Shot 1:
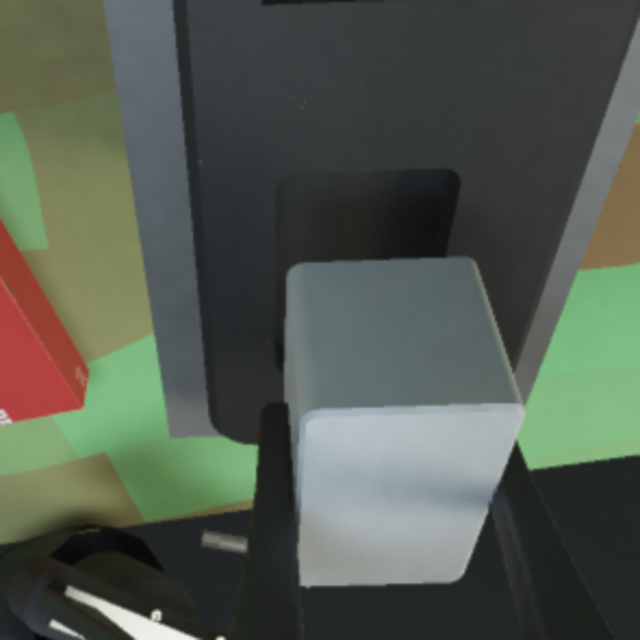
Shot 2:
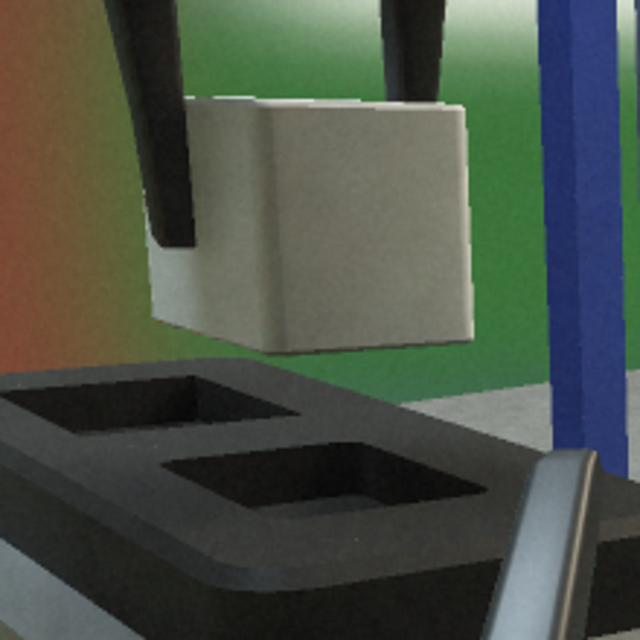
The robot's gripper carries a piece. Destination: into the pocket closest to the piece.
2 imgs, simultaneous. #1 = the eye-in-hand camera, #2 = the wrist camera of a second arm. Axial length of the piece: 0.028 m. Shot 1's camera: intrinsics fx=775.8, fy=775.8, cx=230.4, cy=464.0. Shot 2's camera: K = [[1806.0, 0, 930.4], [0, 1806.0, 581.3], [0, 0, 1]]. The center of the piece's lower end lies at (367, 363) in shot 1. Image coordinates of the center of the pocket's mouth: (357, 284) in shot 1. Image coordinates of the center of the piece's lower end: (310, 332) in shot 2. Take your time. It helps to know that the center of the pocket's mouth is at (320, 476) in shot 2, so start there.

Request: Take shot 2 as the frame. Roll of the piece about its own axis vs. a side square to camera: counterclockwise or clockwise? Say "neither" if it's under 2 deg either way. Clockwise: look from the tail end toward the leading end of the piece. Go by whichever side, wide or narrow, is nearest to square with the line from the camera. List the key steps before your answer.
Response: Across its leading end, its midline runs from (210, 338) to (403, 326)
Square to the camera, that would run from (203, 333) to (412, 331)
So it's rolled about 22° counterclockwise
So: Counterclockwise

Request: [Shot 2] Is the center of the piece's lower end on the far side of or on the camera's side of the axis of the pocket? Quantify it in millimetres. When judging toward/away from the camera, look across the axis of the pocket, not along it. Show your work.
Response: Shot 2: leading end at (310, 332), pocket at (320, 476)
Shot 1: leading end at (367, 363), pocket at (357, 284)
Let g be the gap along the axis, d the offset away from shot 2's camera, and s the offset to the right in shot 2
s ≈ 0.0 mm
In shot 2 it looks 18.3 mm out along the axis: 0.98 g + 0.2 d = 18.3
In shot 1 it looks 12.4 mm out along the axis: 0.64 g - 0.64 d + 0.43 s = 12.4
Solving: g = 18.8 mm, d = -0.6 mm
So: Camera's side, 0.6 mm
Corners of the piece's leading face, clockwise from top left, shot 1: (291, 264), (473, 257), (427, 441), (286, 446)
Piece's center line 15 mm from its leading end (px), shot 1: (380, 436)
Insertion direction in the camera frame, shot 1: [0.00, -0.79, 0.62]
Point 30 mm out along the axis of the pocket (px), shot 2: (303, 241)
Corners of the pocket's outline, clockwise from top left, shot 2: (151, 462), (356, 439), (498, 491), (275, 522)
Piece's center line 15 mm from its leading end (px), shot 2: (302, 211)
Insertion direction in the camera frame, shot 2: [-0.02, 0.97, 0.26]
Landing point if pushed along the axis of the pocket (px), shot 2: (320, 477)
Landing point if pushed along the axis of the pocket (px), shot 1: (355, 287)
